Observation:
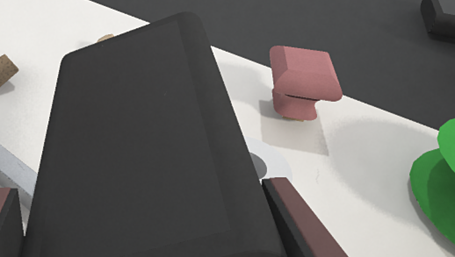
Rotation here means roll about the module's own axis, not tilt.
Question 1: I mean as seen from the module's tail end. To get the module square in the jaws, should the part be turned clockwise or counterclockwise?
clockwise
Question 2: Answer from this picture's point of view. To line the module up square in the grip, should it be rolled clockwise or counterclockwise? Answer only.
clockwise
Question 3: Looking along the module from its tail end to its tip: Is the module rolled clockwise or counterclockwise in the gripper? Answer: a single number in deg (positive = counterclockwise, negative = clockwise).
18.9
